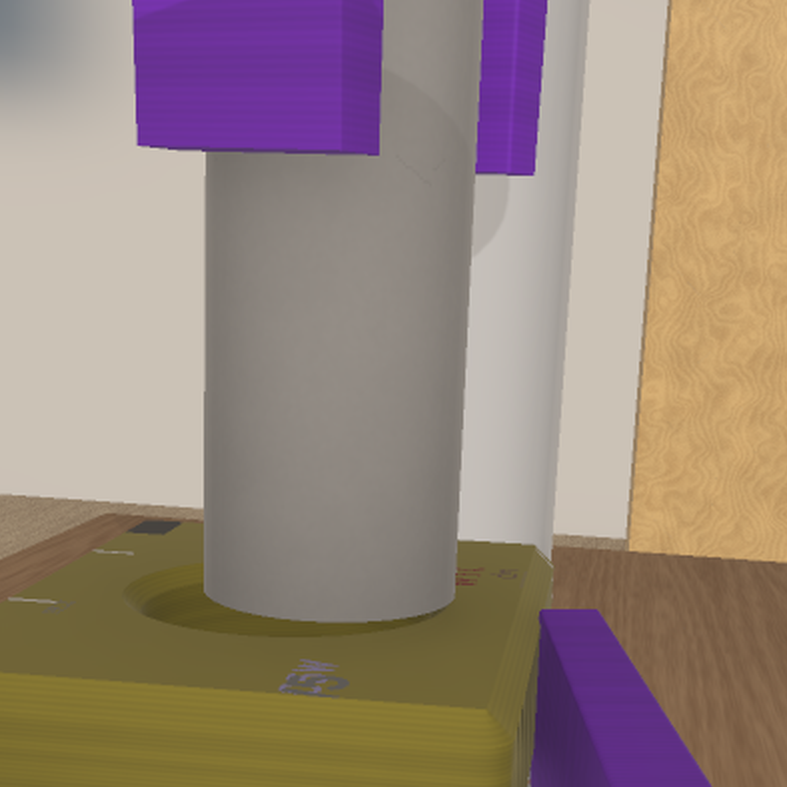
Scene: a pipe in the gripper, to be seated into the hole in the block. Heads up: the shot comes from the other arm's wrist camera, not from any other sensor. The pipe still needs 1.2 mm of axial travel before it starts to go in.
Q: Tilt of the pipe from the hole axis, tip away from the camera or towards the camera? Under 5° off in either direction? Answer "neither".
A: neither
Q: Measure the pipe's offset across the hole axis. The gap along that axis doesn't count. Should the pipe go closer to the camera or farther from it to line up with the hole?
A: Farther
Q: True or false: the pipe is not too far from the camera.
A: True
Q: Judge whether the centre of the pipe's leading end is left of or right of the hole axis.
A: right
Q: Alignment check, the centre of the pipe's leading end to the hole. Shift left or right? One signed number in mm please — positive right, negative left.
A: -4.1
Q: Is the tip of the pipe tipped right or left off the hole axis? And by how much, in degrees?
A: 0°
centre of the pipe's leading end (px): [330, 589]
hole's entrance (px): [288, 593]
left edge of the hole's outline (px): [141, 590]
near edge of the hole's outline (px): [285, 631]
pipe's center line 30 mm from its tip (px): [338, 278]
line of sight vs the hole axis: 76°
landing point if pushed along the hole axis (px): [329, 601]
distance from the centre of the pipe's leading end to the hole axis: 5.0 mm
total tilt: 0°
